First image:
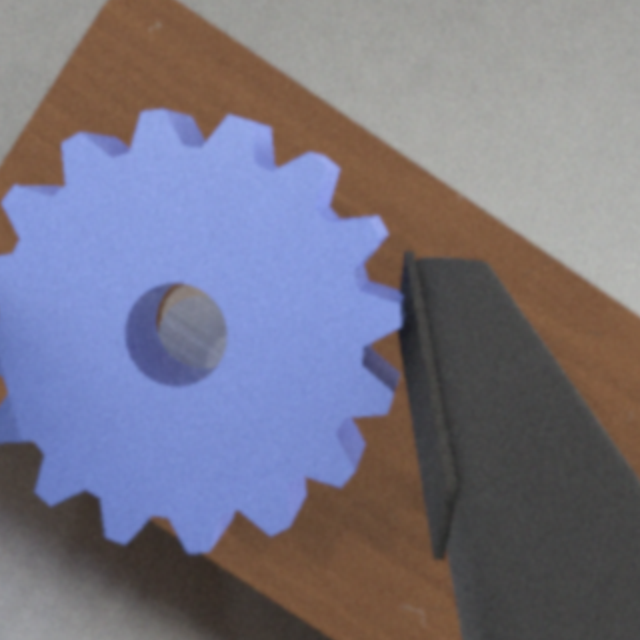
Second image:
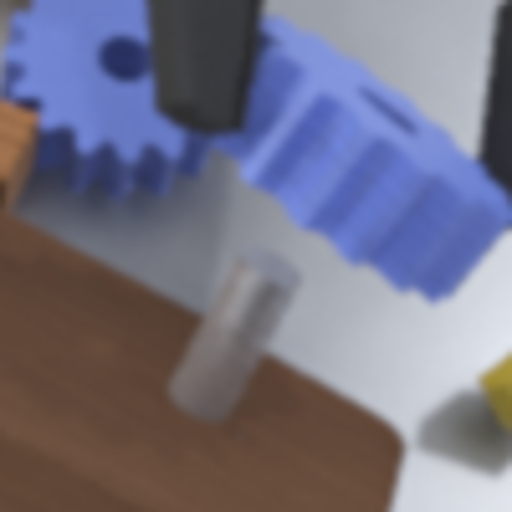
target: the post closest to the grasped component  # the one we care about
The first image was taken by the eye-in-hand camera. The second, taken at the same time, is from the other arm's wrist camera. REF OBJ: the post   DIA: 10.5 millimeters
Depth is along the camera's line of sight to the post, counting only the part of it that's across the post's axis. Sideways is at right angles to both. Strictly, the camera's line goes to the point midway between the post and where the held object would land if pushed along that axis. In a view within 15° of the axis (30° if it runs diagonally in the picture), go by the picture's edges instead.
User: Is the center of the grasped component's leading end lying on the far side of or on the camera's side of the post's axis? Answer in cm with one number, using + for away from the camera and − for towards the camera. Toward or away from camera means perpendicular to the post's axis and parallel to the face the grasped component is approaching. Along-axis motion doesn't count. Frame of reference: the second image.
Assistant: -0.3
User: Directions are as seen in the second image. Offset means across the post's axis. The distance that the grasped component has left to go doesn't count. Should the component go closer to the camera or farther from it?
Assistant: Farther
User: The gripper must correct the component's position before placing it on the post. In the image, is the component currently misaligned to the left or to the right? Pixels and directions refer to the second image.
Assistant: To the right
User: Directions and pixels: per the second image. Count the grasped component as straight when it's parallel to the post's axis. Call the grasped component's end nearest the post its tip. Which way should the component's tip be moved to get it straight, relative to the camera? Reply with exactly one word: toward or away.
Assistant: away
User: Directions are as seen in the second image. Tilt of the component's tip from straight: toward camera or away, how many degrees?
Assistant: Toward, 6°
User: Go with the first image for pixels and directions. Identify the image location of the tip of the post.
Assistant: (199, 337)
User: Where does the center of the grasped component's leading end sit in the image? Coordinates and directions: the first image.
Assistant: (202, 321)
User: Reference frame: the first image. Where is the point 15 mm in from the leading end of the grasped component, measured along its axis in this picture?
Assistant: (177, 334)
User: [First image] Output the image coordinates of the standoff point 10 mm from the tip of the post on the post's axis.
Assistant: (200, 346)
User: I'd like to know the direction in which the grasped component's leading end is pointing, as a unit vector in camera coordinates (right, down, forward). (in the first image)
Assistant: [0.20, -0.12, 0.97]
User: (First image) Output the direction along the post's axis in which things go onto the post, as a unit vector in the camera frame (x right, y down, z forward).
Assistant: [0.01, -0.13, 0.99]
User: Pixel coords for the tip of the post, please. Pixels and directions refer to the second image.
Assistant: (272, 266)
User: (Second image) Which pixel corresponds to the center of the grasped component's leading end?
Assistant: (324, 195)
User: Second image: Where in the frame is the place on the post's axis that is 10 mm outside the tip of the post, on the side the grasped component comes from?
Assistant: (301, 211)
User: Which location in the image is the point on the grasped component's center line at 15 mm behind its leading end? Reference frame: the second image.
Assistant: (385, 115)
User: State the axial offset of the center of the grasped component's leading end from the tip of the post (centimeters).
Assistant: 1.5 cm
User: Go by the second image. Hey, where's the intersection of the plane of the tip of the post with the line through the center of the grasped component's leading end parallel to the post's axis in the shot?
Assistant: (279, 278)
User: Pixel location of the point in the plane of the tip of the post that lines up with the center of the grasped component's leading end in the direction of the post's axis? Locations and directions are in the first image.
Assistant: (201, 309)
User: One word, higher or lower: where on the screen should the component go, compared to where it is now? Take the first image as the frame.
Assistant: lower
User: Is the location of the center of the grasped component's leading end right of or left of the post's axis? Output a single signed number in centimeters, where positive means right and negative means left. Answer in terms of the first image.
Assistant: 0.0
